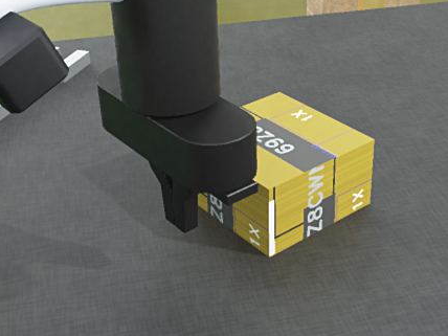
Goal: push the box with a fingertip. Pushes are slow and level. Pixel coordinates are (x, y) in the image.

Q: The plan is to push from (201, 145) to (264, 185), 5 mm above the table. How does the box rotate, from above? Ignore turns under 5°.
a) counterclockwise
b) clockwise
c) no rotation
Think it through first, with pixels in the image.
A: In the image, it goes mostly right.
The center of mass is at (274, 167). Projected to the push's height, it's at (274, 191).
The push's line passes through the center of mass.
Pushing right, through the center of mass, slides it with almost no turn.
Answer: c
